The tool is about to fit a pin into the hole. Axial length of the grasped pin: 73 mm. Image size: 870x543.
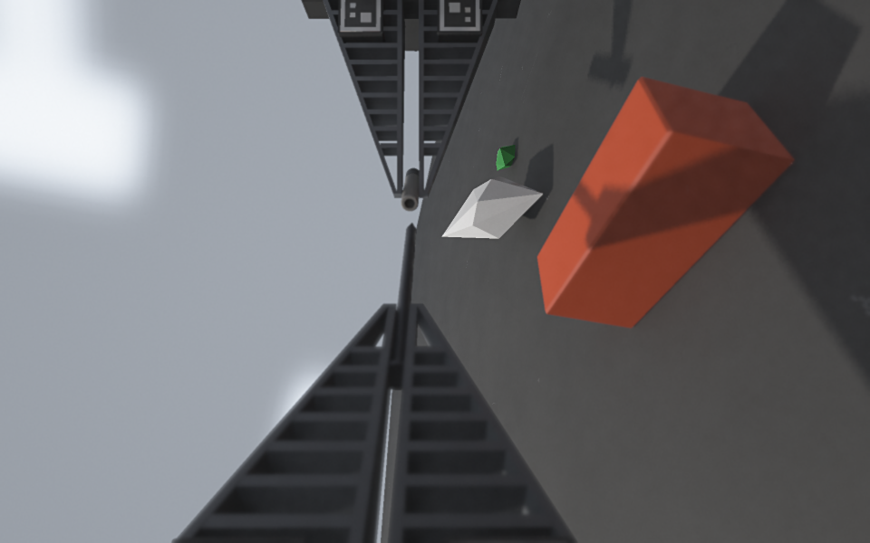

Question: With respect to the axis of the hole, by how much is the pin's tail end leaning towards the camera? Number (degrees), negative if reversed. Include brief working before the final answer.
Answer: Leading end at [411, 223]
50 mm back along its center line: [403, 310]
If it were straight, that would be at [403, 302]
The difference has a component of 8.6 px farther from the camera
At about 3.31 px/mm, that's 8.6 / 3.31 = 2.6 mm
Its tail end leans asin(2.6 / 50) = 3° that way, so its leading end points closer to the camera
=> -3
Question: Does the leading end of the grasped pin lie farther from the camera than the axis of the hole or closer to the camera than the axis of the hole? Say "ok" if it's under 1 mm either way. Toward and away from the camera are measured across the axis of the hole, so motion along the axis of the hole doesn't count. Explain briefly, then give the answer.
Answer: Leading end at [411, 223], hole at [409, 203]
Gap along the axis ≈ 10.7 mm
Pushed straight in, it lands at [413, 211]
Its miss has a component of 7.4 px farther from the camera
Scale that way ≈ 2.57 px/mm
Offset = 7.4 / 2.57 = 2.9 mm
=> Farther
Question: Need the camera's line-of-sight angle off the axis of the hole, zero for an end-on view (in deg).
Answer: 21°
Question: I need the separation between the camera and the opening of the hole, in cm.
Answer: 16.7 cm
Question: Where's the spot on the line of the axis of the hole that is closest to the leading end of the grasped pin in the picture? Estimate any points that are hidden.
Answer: [408, 214]
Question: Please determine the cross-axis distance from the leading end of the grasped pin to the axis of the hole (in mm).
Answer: 3.4 mm
